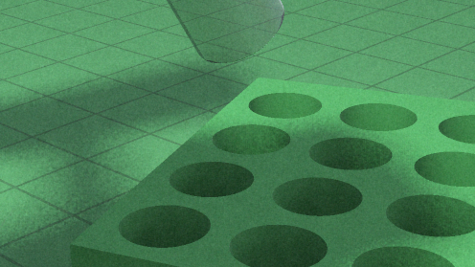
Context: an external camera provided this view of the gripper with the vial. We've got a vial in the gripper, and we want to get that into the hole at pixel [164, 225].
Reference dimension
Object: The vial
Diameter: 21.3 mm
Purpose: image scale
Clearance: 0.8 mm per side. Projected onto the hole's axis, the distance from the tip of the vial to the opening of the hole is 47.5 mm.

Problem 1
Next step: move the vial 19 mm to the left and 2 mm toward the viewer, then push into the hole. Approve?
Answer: Not yet. Swing the vial's top 24 degrees to the right and 22 degrees away from the viewer, pivoting on its tip. Then make that move, and push it straight in.
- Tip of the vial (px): (241, 31)
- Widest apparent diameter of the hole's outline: 92 px
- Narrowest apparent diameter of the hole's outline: 42 px
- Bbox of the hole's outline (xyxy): [118, 205, 210, 247]
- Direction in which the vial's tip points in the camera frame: [0.47, 0.55, 0.69]
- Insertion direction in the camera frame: [0.05, 0.86, 0.50]
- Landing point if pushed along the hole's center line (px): (239, 220)
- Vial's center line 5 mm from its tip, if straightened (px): (241, 8)
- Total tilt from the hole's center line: 32 degrees
